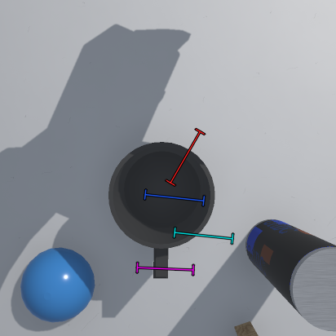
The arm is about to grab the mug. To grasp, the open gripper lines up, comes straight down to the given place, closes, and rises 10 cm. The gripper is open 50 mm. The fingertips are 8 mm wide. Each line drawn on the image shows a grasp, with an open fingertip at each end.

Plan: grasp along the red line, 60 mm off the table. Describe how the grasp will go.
It's held firmly, and lifts cleanly.
